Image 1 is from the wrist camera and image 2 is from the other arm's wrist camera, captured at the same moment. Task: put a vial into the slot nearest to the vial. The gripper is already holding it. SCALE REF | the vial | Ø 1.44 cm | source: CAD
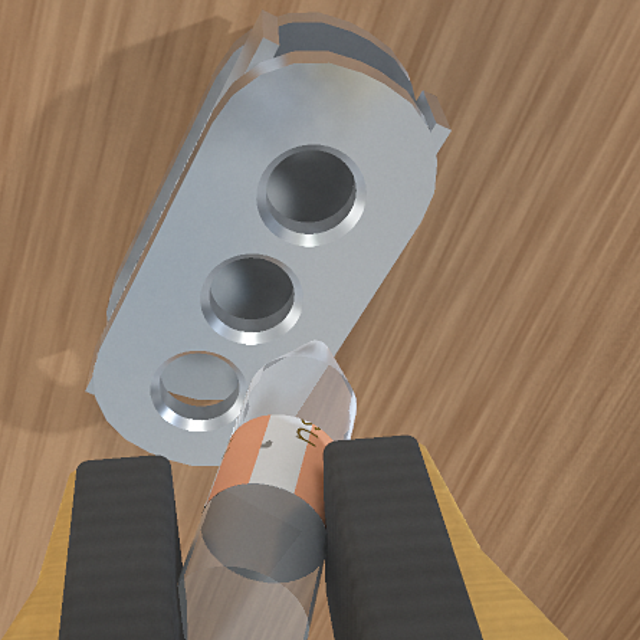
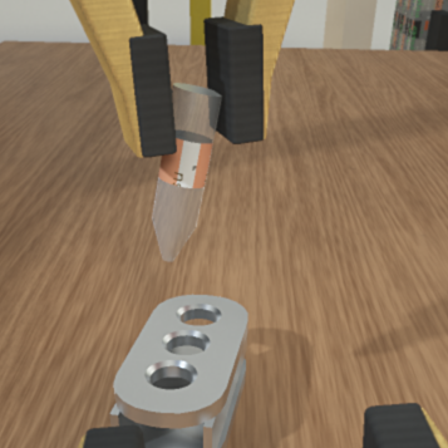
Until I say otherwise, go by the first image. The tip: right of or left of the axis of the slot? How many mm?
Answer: 1.7 mm left
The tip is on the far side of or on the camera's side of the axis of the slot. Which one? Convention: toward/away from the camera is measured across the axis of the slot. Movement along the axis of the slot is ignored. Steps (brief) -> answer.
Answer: The first image: tip at (316, 351), slot at (311, 196)
The second image: tip at (167, 259), slot at (171, 374)
Let g be the gap along the axis, d the offset away from the first image's camera, and s the offset to the right in the first image
s ≈ -1.7 mm
In the first image it looks 21.4 mm out along the axis: 0.41 g + 0.91 d + 0.01 s = 21.4
In the second image it looks 37.5 mm out along the axis: 0.83 g + 0.54 d - 0.18 s = 37.5
Solving: g = 41.7 mm, d = 4.7 mm
So: Far side
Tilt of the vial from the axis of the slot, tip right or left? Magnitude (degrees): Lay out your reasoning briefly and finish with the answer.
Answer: Tip at (316, 351)
50 mm back along its center line: (243, 602)
If it were straight, that would be at (342, 610)
The difference has a component of 97.2 px left
At about 9.75 px/mm, that's 97.2 / 9.75 = 10.0 mm
Its back end leans asin(10.0 / 50) = 12° that way, so its tip points right
So: 12° right
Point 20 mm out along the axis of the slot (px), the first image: (317, 249)
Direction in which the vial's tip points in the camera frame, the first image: [0.23, -0.54, 0.81]
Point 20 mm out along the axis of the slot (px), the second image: (169, 325)
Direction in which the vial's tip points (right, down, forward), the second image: [-0.21, 0.84, 0.51]
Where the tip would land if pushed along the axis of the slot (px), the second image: (171, 366)
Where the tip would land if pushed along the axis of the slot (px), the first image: (303, 222)
